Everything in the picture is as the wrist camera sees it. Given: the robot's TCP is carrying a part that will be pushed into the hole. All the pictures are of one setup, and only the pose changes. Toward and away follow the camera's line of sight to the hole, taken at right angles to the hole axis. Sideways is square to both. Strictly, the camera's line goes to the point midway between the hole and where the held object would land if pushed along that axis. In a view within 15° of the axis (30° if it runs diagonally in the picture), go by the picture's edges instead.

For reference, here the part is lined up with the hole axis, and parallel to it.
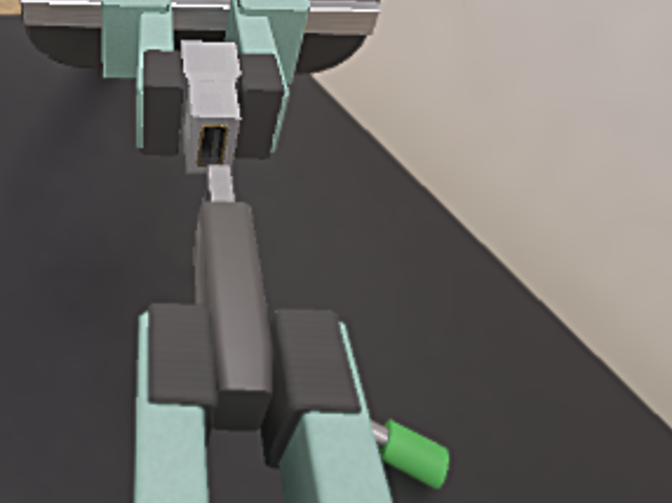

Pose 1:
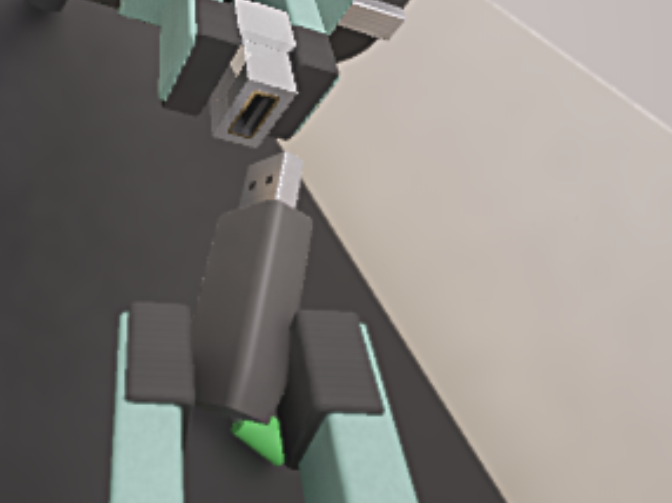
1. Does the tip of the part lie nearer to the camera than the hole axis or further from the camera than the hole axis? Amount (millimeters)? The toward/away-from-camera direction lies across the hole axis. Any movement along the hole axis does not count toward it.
further, 3.0 mm

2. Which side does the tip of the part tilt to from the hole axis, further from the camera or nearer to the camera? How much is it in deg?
nearer, 9°
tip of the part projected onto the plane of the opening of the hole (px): (268, 123)

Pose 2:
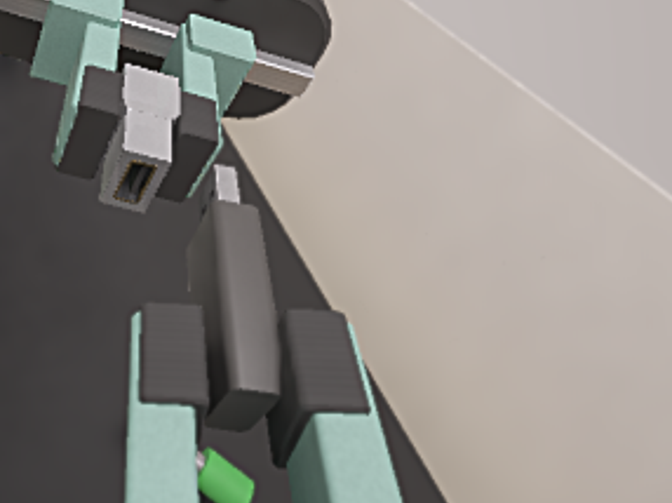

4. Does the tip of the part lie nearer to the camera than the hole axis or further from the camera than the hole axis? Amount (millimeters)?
nearer, 0.1 mm

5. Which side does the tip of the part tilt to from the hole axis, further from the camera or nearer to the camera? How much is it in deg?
0°
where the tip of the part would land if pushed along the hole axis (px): (215, 182)

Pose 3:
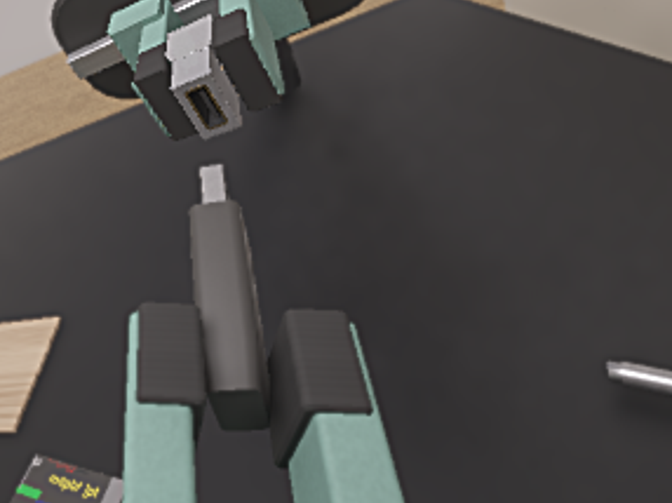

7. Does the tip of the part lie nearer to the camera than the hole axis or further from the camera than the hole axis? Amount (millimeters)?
further, 1.0 mm

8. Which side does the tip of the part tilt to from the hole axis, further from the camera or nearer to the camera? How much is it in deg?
nearer, 5°
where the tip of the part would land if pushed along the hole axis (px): (213, 110)

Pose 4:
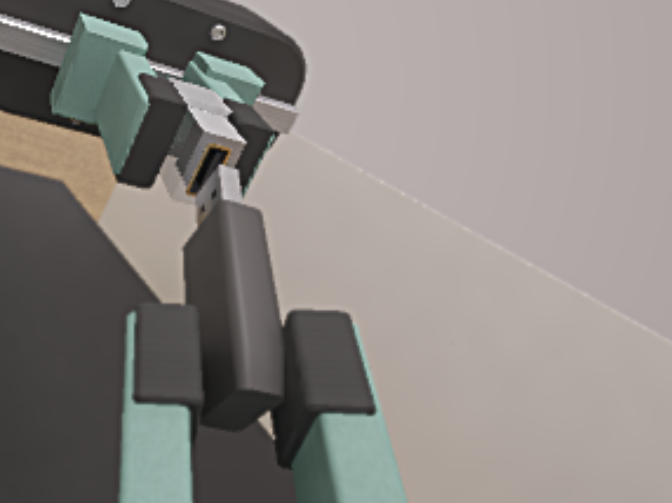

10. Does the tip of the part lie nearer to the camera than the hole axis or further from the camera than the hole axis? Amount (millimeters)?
further, 0.1 mm

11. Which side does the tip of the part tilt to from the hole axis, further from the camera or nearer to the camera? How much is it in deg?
nearer, 8°
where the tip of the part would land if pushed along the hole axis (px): (208, 171)

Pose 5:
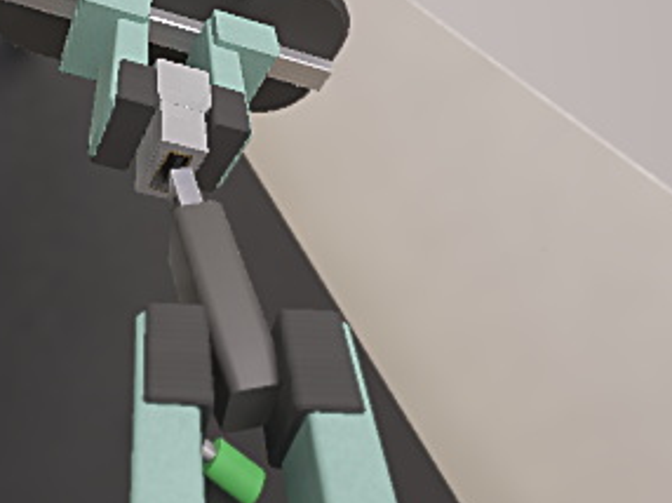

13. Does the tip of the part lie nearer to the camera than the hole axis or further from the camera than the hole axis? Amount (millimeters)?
nearer, 2.6 mm

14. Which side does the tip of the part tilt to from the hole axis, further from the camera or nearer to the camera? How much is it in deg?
0°
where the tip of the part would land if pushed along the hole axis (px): (178, 164)

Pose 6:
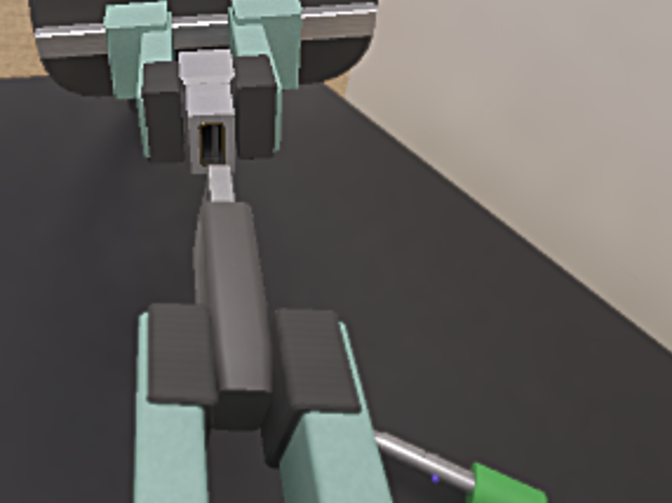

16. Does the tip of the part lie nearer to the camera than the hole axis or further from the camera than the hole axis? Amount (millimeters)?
nearer, 2.0 mm

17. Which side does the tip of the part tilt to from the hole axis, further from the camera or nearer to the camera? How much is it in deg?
nearer, 6°
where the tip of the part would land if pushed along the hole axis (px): (211, 138)

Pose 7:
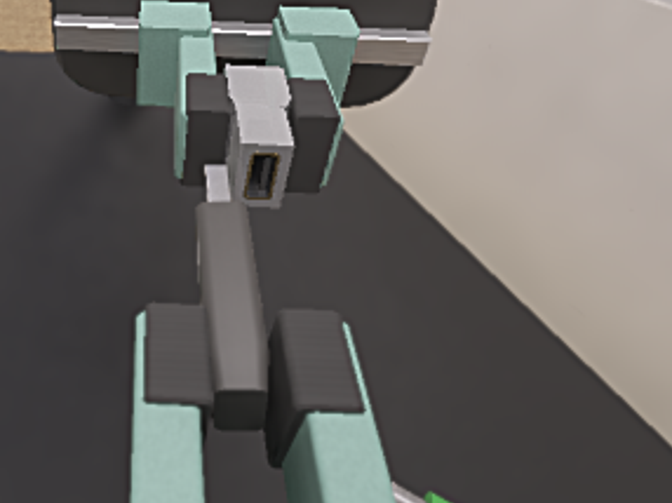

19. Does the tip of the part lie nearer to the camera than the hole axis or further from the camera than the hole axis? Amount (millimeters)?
further, 0.2 mm

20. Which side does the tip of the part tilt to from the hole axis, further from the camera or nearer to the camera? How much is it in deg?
nearer, 5°
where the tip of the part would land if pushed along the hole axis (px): (215, 181)
